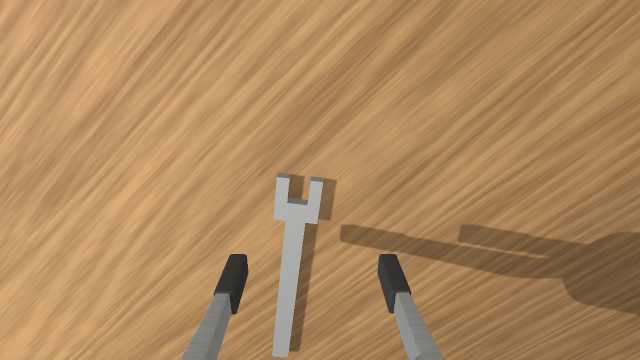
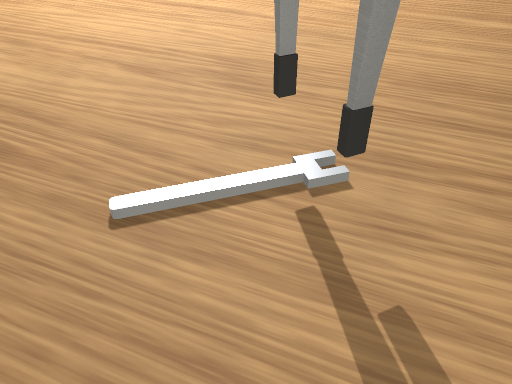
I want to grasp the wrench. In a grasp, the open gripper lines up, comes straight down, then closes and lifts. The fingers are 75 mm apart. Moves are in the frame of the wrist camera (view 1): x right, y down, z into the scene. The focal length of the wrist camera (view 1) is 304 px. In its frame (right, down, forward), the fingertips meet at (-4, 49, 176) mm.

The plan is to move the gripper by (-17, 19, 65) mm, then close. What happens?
It's held firmly, and lifts cleanly.
